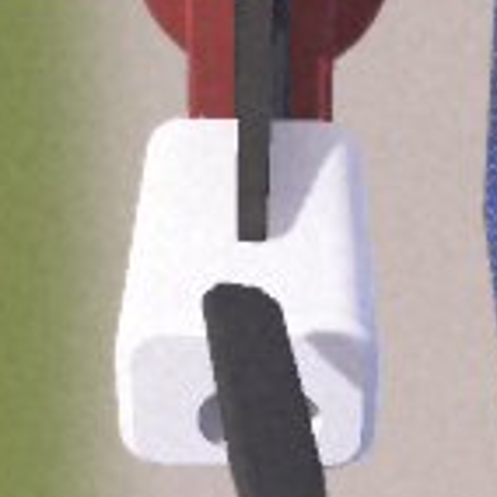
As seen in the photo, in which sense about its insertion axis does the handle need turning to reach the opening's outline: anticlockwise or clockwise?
anticlockwise
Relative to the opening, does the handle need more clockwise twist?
No.
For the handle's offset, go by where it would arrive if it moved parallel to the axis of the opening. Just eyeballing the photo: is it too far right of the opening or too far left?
It's too far left.
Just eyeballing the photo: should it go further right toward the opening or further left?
It should go further right.
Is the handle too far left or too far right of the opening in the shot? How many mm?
Left, 3 mm
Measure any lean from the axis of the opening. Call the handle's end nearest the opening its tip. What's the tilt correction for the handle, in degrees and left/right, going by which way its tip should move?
7° right
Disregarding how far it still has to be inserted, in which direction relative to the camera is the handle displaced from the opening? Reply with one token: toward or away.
toward
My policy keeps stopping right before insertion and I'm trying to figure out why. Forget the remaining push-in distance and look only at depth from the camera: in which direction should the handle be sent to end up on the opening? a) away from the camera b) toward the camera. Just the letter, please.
a
